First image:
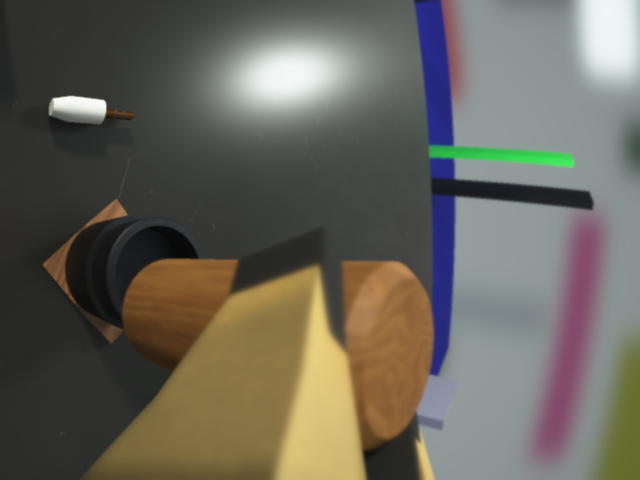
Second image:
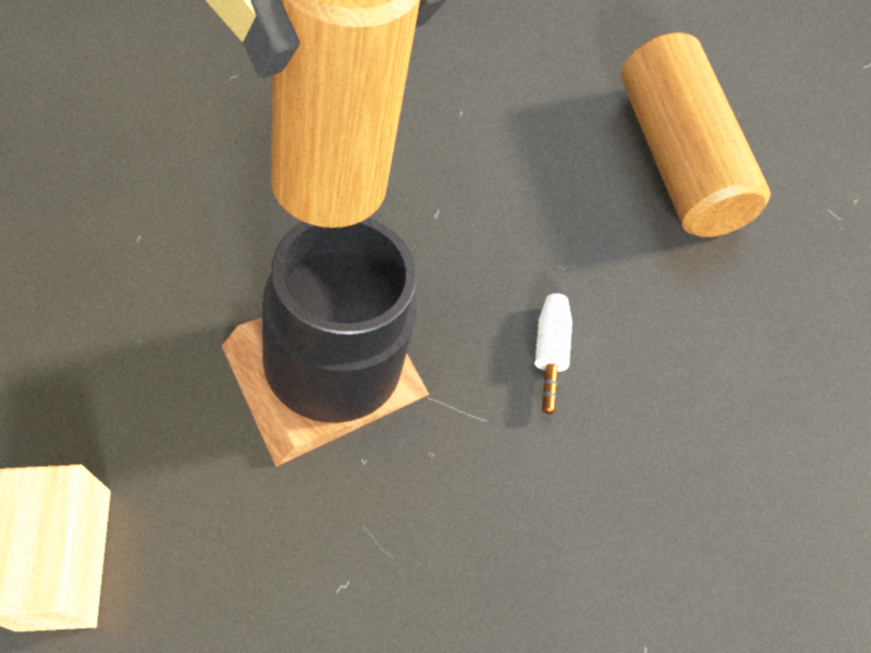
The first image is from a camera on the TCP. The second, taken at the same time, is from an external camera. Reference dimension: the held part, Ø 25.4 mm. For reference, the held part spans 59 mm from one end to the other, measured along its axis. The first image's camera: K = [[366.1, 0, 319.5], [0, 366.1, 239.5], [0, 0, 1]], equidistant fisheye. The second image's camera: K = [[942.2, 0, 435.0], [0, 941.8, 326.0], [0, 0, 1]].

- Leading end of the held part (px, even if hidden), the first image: (167, 312)
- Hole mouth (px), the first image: (160, 275)
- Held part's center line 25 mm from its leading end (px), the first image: (232, 327)
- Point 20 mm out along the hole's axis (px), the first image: (198, 279)
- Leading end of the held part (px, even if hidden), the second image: (328, 186)
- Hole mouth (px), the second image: (344, 270)
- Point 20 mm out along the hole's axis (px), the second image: (351, 218)
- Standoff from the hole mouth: 18 mm
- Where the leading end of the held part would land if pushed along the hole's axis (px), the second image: (324, 235)
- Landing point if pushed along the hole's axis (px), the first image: (136, 303)

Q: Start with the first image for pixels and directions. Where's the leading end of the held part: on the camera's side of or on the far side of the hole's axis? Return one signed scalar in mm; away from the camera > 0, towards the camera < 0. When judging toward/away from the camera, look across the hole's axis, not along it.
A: -6

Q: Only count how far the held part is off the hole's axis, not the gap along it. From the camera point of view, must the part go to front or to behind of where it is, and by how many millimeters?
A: To behind, 6 mm

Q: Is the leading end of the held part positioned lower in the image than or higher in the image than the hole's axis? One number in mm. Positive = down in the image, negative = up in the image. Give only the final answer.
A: 9

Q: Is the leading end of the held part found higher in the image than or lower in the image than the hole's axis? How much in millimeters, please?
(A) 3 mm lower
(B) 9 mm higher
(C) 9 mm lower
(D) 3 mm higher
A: C

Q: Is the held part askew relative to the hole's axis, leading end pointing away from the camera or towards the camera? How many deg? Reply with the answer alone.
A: 0.1° towards

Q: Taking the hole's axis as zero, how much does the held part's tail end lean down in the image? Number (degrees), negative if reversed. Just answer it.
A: -0.1

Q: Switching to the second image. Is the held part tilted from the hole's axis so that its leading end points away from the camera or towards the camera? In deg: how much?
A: 0.1° away
